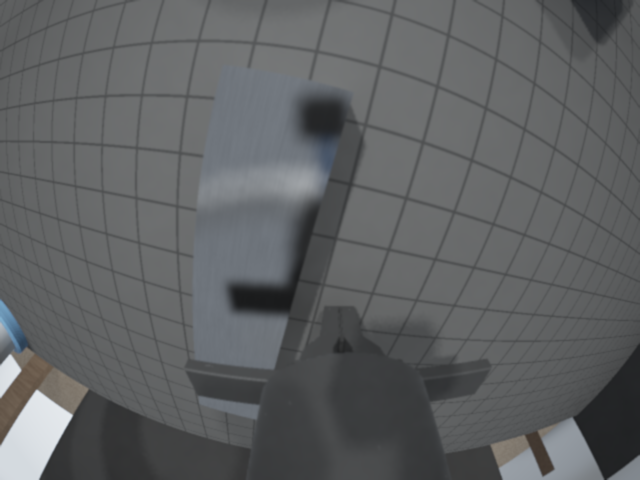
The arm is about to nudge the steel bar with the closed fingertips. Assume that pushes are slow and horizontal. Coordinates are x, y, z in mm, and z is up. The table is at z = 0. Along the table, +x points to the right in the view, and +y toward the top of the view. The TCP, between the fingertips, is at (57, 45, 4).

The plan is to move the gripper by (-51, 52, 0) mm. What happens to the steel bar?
It slides, and turns counterclockwise by about 25° (seen from above).
